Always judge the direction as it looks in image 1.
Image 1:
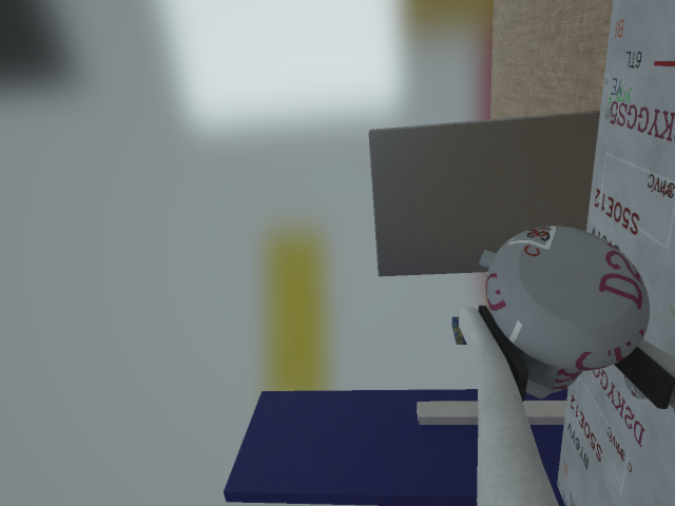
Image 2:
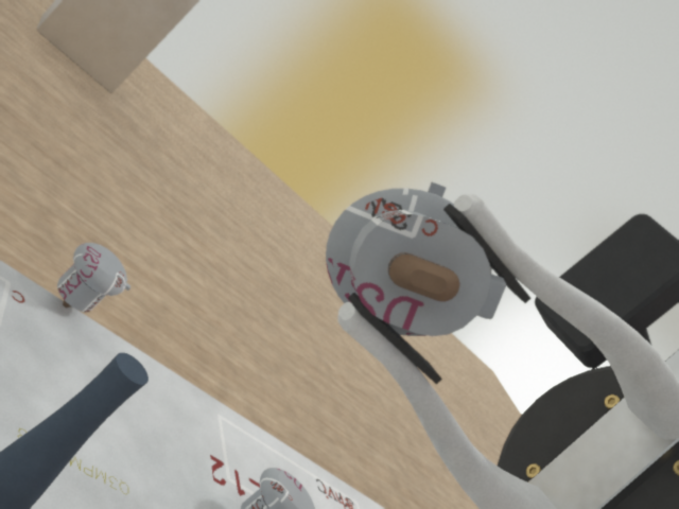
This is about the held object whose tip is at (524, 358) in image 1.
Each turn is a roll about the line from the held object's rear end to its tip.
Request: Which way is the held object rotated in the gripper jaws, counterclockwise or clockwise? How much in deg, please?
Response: clockwise, 26°
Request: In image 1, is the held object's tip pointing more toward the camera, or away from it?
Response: away
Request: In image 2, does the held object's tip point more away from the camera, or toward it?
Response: toward
